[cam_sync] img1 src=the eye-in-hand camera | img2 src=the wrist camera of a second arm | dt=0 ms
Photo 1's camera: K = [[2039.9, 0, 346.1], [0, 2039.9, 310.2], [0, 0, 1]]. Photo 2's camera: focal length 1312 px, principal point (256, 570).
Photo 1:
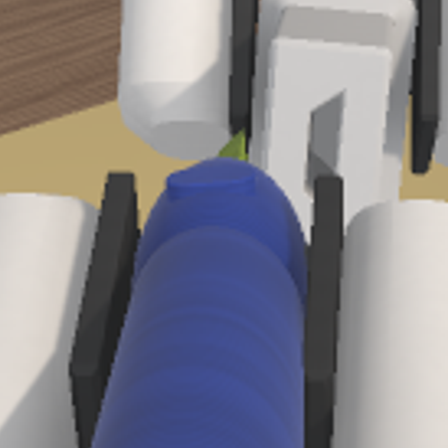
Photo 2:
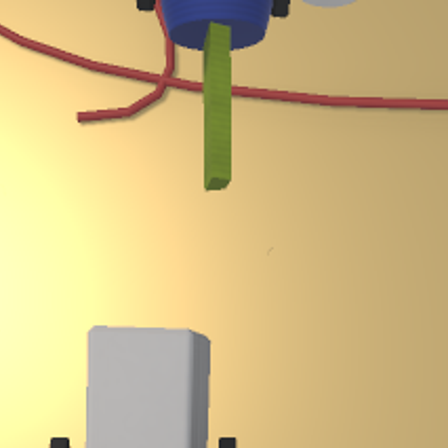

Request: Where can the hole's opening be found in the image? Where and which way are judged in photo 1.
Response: (322, 153)
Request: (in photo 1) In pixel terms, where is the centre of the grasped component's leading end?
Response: (236, 189)
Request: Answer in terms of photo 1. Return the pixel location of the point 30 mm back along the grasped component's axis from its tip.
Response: (208, 387)
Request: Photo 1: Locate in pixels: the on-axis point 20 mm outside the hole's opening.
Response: (306, 253)
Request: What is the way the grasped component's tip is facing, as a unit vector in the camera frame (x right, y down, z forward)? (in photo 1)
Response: [-0.01, -0.33, 0.95]
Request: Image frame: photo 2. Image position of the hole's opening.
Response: (153, 330)
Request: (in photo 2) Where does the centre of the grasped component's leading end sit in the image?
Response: (218, 184)
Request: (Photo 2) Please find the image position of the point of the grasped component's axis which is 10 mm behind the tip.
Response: (216, 34)
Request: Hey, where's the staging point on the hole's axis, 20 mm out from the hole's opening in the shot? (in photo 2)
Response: (161, 36)
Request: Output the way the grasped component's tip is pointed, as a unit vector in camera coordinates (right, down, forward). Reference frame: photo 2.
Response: [0.01, 0.99, 0.14]
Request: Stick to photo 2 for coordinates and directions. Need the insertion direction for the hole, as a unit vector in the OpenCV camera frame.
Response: [-0.04, 0.99, 0.14]
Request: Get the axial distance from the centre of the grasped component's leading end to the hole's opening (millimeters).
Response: 10 mm
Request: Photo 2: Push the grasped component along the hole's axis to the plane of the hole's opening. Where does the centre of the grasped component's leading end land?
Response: (213, 333)
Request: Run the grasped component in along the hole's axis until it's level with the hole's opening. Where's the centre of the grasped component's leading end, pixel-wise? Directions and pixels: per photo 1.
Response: (250, 143)
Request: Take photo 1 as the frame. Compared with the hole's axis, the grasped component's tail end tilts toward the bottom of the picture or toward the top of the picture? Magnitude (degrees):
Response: 0°
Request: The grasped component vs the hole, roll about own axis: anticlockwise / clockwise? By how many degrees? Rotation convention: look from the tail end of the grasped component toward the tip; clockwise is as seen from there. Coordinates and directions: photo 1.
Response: Anticlockwise, 9°
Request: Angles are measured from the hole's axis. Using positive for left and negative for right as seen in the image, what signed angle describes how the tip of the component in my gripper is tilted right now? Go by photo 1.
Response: 2°
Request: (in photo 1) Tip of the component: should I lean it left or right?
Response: Right.
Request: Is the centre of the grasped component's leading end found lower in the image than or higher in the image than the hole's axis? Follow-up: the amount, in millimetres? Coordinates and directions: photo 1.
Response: Higher, 1 mm
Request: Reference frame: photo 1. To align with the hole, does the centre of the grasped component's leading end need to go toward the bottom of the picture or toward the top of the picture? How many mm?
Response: Down, 1 mm
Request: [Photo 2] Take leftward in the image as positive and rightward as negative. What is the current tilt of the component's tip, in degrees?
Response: -2°
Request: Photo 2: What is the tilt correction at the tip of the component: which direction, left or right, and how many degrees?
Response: Left, 2°
